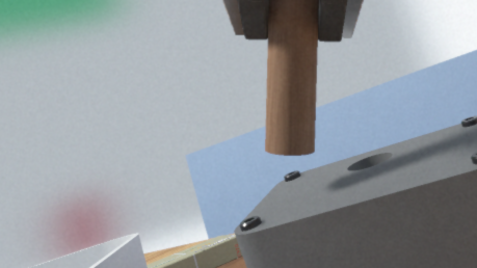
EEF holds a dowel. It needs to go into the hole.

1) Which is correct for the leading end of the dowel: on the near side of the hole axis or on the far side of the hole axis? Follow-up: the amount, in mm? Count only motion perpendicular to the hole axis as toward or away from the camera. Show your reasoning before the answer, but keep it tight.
Tip at (289, 150), hole at (369, 161)
Gap along the axis ≈ 13.0 mm
Pushed straight in, it lands at (306, 196)
Its miss has a component of 10.9 px to the near side
Scale that way ≈ 0.8 px/mm
Offset = 10.9 / 0.8 = 13.6 mm
=> 13.6 mm to the near side

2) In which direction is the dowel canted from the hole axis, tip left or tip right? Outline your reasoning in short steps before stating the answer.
Tip at (289, 150)
30 mm back along its center line: (292, 38)
If it were straight, that would be at (251, 45)
The difference has a component of 41.0 px right
At about 3.74 px/mm, that's 41.0 / 3.74 = 11.0 mm
Its back end leans asin(11.0 / 30) = 22° that way, so its tip points left
=> Left

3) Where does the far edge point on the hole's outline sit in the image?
(366, 157)

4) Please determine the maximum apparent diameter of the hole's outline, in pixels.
47

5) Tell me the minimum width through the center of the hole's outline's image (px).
10

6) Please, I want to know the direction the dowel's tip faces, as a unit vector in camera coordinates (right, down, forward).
[-0.03, 1.00, 0.03]

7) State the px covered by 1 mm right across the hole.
3.4

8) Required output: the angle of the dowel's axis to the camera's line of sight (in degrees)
78
